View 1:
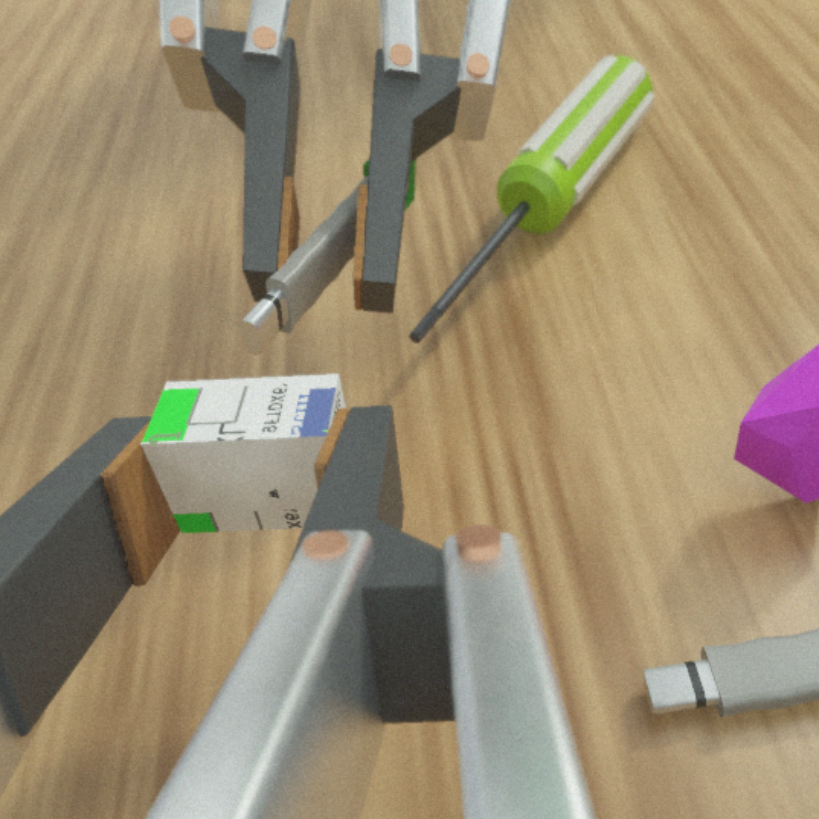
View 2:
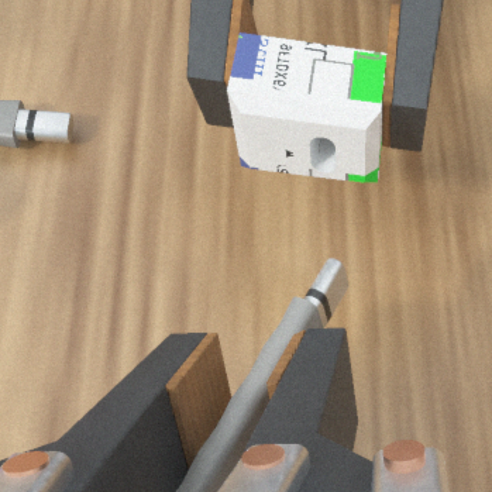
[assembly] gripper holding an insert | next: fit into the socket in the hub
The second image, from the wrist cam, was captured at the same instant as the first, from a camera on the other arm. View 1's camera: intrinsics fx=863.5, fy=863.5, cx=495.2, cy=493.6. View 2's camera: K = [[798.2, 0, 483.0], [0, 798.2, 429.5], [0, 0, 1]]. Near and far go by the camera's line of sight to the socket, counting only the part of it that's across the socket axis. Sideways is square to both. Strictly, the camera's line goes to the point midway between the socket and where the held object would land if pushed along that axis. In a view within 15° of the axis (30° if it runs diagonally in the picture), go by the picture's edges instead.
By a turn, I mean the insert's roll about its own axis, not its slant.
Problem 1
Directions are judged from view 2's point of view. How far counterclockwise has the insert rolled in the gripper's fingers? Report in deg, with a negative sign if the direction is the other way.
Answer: -2.8
